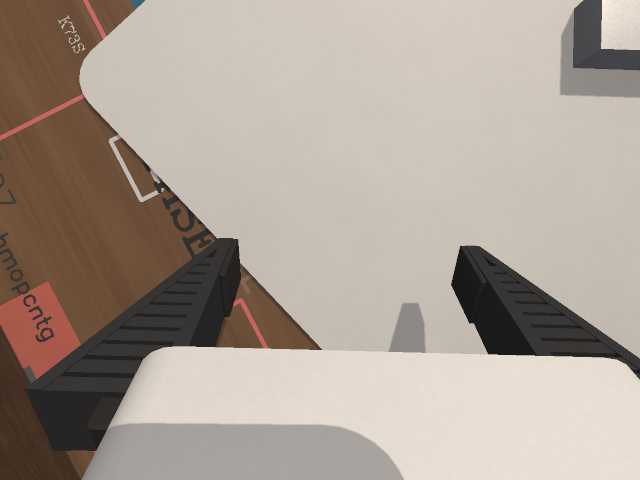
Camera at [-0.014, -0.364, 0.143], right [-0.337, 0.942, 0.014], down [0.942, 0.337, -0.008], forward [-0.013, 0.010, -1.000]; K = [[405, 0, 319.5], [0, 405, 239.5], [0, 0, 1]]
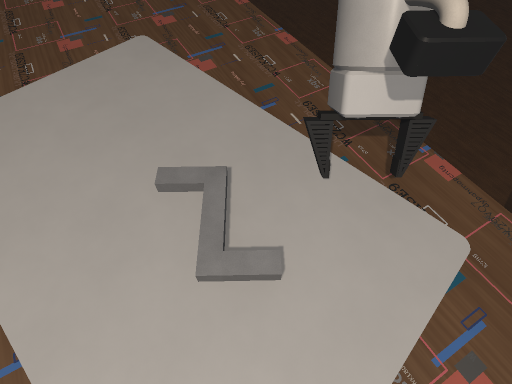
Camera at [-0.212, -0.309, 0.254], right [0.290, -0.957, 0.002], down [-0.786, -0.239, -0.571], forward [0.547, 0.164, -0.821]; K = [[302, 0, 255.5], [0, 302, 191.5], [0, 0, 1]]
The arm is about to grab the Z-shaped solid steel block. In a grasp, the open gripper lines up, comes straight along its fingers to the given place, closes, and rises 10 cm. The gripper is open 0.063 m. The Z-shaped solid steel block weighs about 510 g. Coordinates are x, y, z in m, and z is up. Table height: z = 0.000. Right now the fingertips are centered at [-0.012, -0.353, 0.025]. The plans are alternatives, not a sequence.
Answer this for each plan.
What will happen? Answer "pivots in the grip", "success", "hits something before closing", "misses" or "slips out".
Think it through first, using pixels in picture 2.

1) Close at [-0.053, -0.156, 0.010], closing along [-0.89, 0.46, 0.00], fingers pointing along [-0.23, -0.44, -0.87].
Open fingertips: [132, 188] and [183, 154]
Their height above the table: 0.010 m
Way in: clear.
The fingers overlap it by 0.003 m from their tips.
They meet a corner or a slope.
That's too steep for friction to hold.
Answer: slips out

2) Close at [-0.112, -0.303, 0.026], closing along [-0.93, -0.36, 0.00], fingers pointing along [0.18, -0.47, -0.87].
Open fingertips: [280, 220] and [291, 293]
Their height above the table: 0.026 m
Way in: clear.
Between the pads: nothing. They close 0.016 m to the side of it.
Answer: misses
